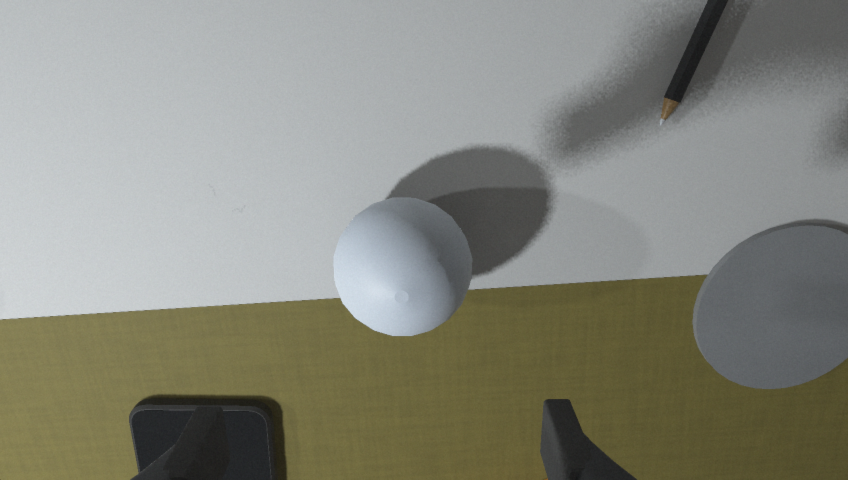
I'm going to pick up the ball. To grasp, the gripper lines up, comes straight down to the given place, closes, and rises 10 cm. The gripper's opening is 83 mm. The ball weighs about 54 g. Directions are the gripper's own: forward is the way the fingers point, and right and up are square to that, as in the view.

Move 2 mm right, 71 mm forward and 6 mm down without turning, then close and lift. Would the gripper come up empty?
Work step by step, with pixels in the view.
Open fingertips: (291, 322) and (508, 317)
Their height above the table: 47 mm
Way in: clear.
The fingers overlap it by 8 mm from their tips.
They meet a corner or a slope.
That's too steep for friction to hold.
Answer: Yes

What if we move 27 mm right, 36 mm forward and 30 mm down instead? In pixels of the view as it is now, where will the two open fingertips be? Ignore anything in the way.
(351, 433) and (595, 427)

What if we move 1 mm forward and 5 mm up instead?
(226, 414) and (541, 407)

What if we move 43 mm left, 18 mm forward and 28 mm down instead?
(116, 472) and (385, 466)

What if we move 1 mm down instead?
(227, 434) and (541, 428)

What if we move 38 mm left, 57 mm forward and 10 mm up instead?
(164, 303) and (402, 299)

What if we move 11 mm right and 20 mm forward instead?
(286, 387) and (565, 381)

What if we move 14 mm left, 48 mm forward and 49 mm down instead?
(245, 456) and (470, 451)
